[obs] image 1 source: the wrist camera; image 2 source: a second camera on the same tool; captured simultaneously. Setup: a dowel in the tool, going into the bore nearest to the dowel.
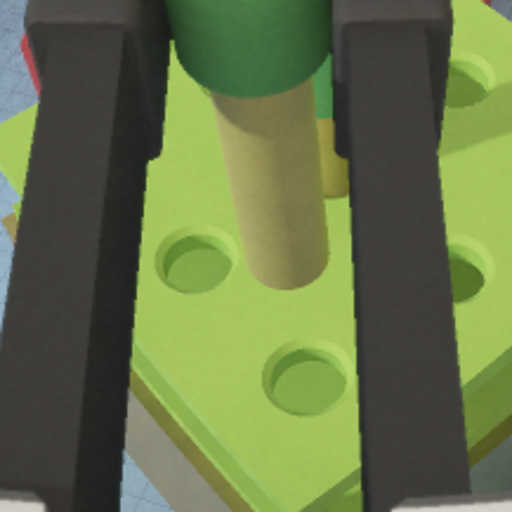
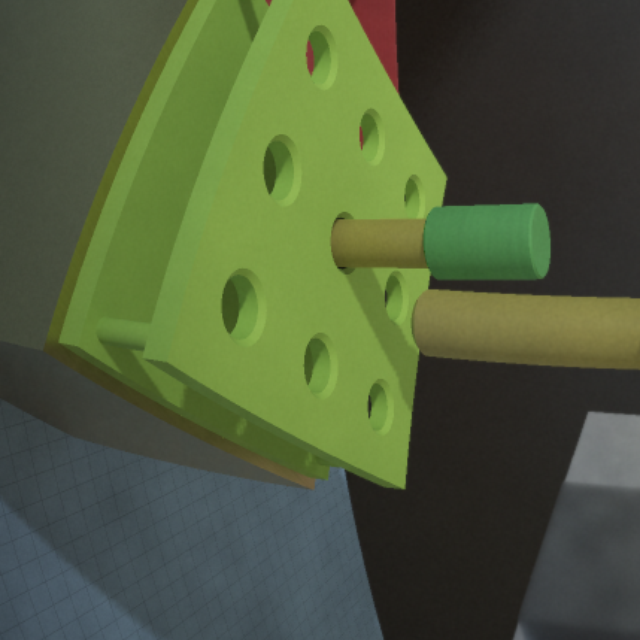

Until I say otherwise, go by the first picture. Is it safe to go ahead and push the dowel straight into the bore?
No. Swing the dowel's tail end 4.0 degrees away from the viewer, pivoting on its tip. Shift the dowel 0.9 mm away from the viewer. Then slide it straight in.
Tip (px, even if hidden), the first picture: x=287, y=257
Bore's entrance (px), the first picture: x=307, y=376
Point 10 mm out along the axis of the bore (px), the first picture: x=301, y=347
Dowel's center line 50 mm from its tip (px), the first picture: x=250, y=15
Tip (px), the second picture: x=423, y=322
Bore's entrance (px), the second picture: x=244, y=307
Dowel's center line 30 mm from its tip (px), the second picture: x=601, y=332
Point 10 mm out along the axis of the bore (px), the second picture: x=288, y=310
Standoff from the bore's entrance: 37.3 mm
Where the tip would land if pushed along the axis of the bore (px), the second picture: x=243, y=312
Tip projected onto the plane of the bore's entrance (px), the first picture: x=311, y=380
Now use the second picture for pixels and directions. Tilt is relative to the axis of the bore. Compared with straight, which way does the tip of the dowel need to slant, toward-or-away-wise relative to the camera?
Toward the camera
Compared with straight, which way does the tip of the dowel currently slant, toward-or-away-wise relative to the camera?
Away from the camera
